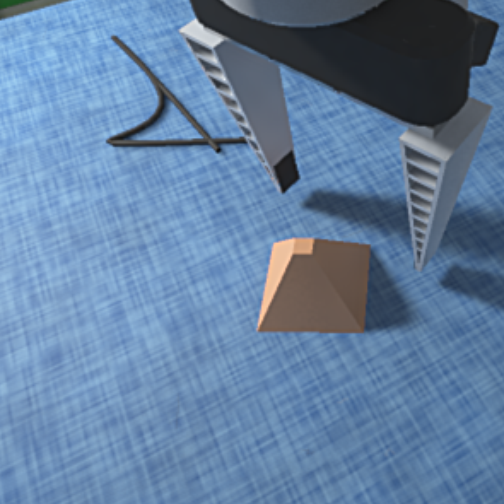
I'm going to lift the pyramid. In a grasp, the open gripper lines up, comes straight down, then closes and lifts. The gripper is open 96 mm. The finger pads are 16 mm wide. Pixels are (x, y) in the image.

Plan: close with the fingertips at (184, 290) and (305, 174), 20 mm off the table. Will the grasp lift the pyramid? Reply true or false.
false
